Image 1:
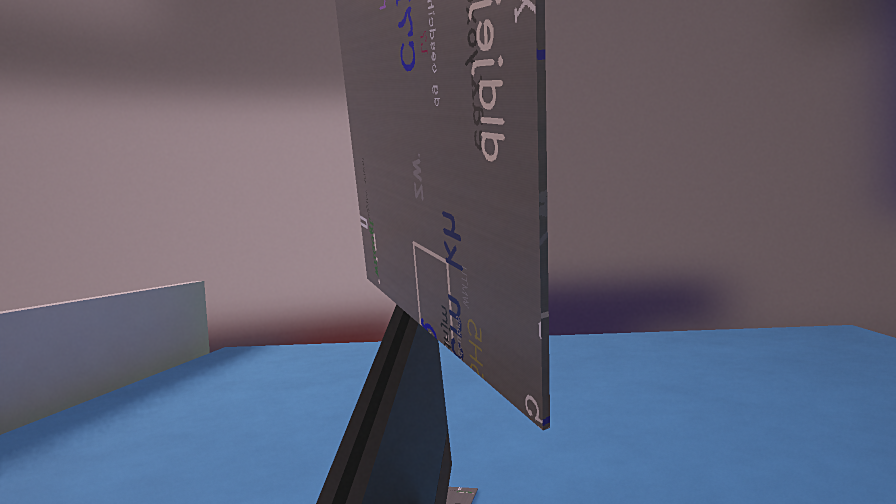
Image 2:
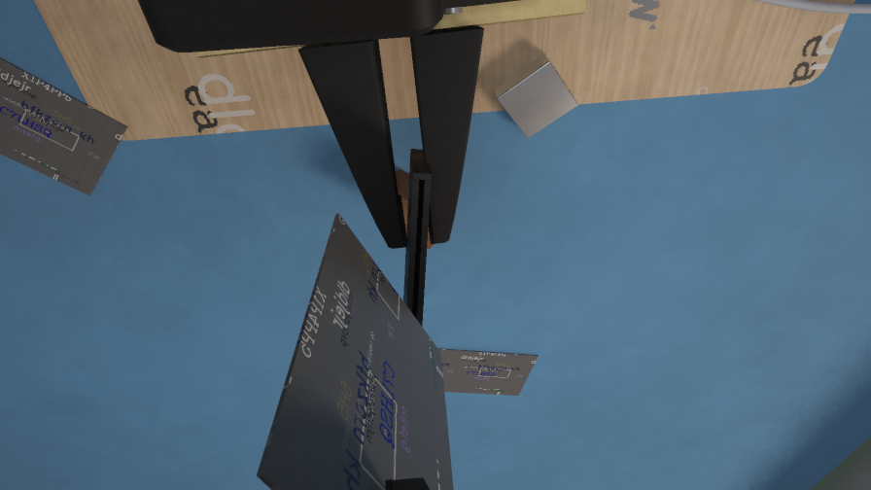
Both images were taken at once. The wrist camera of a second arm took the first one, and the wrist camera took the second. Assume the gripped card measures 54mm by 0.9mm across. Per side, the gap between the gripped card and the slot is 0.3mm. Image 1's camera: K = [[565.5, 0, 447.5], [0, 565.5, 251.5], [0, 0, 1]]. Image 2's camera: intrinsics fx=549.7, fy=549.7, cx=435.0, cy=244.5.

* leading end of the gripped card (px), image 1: [432, 333]
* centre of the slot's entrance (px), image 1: [383, 378]
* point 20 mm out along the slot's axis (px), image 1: [362, 251]
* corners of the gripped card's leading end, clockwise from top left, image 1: [369, 281], [374, 280], [542, 422], [534, 425]
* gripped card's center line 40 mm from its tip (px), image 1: [408, 31]
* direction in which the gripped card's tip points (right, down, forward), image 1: [0.06, 0.95, 0.30]
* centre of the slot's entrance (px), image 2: [416, 271]
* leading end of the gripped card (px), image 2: [392, 287]
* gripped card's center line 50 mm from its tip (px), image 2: [385, 411]
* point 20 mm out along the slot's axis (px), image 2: [419, 298]
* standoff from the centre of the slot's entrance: 5.5 mm
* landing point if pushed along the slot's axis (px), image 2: [392, 280]
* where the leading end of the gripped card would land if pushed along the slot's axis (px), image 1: [436, 365]
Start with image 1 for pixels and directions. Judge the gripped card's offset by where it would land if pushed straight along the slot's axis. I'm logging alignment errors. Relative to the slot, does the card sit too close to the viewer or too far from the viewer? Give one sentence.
It sits too far from the viewer.
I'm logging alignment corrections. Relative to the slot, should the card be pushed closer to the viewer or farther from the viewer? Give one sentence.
It should be pushed closer to the viewer.
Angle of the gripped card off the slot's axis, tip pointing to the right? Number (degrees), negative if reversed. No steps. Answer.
-2
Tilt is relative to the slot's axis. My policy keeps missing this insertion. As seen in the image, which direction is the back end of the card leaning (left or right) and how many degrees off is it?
Right, 2 degrees
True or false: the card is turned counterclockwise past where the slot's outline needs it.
True
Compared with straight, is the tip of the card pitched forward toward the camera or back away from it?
The tip is pitched forward toward the camera.
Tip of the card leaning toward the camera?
Yes
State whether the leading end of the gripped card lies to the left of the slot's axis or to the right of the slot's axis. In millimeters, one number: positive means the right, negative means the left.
7.7
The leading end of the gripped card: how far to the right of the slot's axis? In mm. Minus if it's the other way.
7.7
